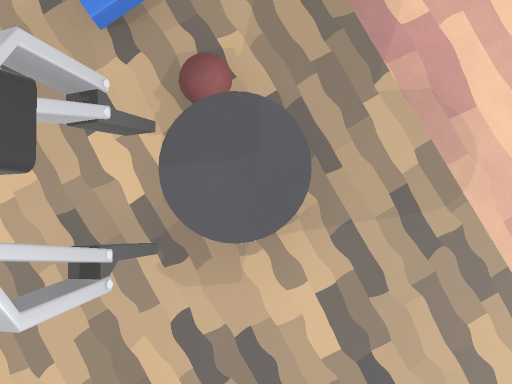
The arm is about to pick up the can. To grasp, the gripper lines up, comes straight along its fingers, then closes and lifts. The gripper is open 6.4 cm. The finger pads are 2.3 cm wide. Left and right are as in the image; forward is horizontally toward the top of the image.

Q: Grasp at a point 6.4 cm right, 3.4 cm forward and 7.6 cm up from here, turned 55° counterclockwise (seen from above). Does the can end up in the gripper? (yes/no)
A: no
